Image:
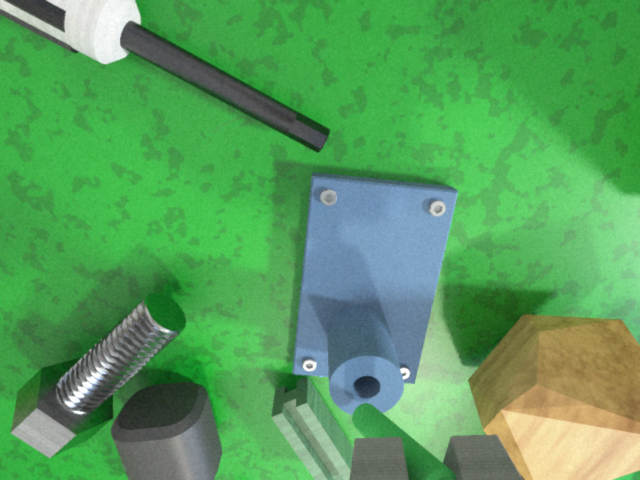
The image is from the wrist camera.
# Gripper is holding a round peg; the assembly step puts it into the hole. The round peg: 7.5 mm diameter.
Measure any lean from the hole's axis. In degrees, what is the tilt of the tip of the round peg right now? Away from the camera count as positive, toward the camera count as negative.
+21°
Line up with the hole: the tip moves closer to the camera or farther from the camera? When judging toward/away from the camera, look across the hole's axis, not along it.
closer
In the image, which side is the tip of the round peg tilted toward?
Left
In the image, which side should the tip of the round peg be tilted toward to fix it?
Right
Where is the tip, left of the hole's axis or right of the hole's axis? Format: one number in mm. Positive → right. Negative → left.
-2
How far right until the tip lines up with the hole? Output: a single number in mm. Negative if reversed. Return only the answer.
2
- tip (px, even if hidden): (363, 416)
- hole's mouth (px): (366, 387)
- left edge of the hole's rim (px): (352, 389)
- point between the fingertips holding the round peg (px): (419, 464)
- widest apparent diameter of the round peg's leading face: 21 px
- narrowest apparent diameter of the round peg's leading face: 18 px
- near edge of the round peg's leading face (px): (361, 406)
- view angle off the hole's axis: 40°
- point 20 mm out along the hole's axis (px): (376, 447)
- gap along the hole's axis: 4 mm
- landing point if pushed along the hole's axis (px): (362, 405)
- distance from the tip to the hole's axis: 6 mm
